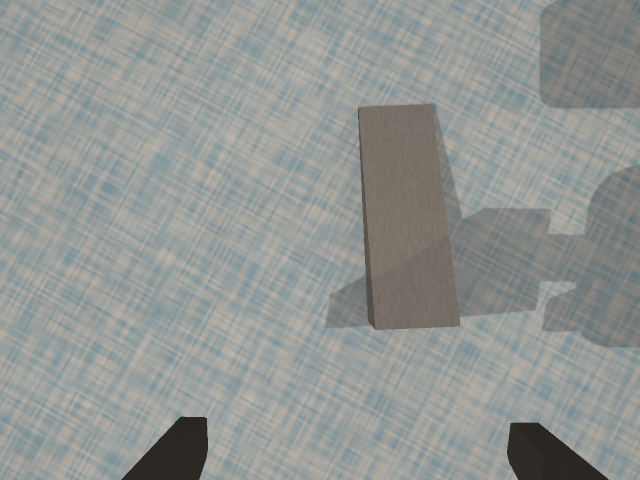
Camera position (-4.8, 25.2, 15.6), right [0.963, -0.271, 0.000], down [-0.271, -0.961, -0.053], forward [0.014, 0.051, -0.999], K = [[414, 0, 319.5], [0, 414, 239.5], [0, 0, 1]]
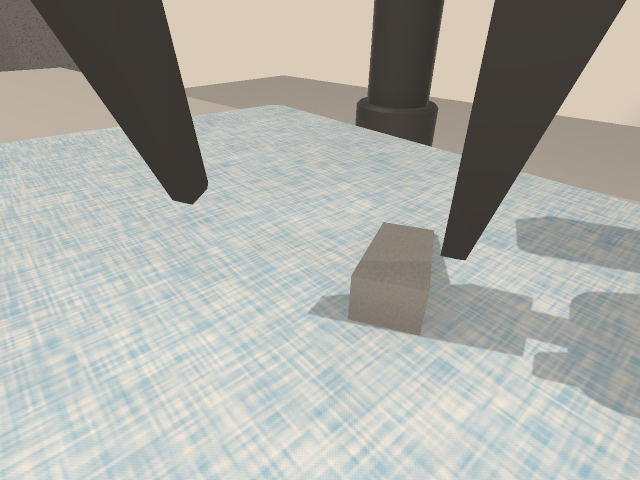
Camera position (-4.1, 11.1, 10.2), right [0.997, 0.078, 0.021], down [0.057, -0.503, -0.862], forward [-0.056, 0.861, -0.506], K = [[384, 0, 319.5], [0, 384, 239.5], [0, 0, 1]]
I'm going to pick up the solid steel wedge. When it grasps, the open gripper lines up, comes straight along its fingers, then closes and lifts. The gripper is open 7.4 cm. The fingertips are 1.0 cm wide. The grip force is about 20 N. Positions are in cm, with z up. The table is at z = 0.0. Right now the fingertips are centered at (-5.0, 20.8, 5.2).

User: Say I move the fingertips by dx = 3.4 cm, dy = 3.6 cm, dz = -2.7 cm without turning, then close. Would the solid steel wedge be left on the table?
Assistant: Yes.
